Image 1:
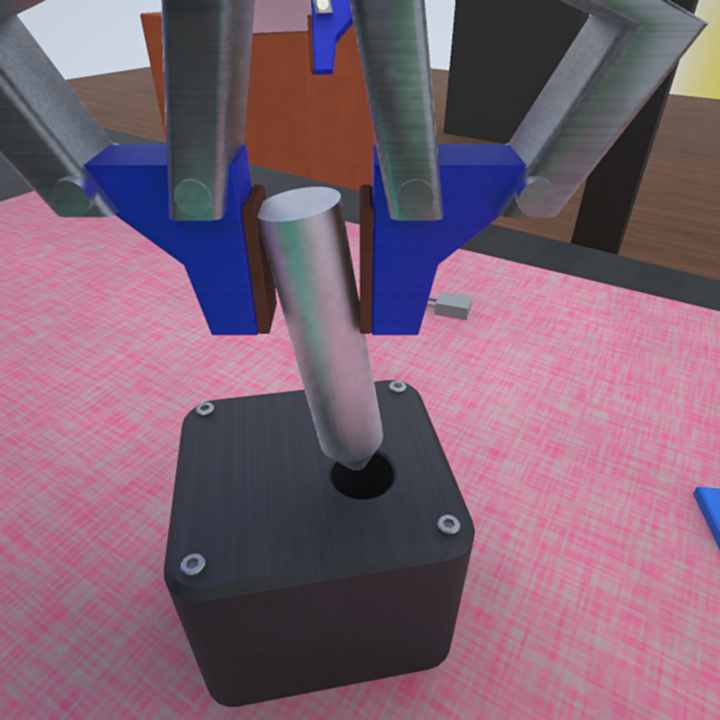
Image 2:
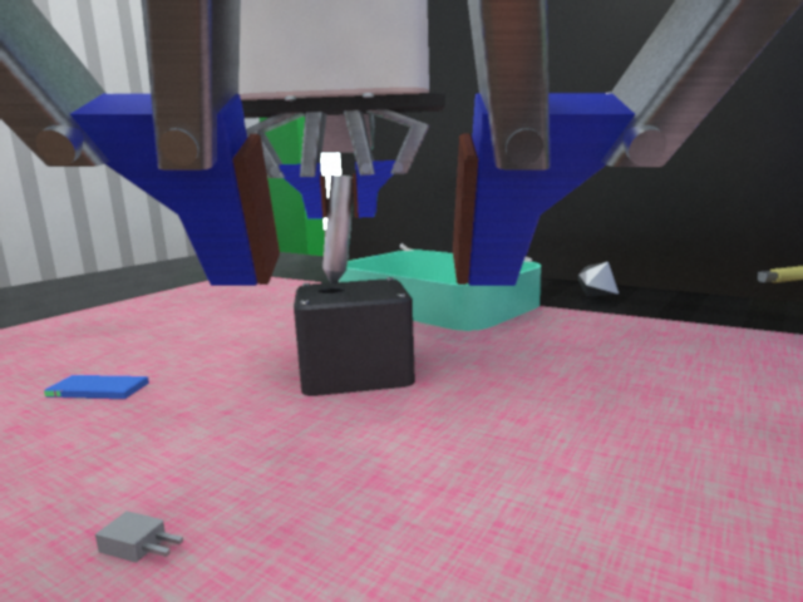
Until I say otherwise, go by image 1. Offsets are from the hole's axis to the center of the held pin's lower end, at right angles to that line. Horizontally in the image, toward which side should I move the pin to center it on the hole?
The right.
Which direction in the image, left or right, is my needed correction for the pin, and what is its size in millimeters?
Right, 1.0 mm
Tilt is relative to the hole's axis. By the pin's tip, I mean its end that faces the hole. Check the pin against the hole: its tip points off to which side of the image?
Right
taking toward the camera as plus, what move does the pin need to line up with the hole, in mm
-1.0 mm
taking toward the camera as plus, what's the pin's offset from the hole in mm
+1.0 mm
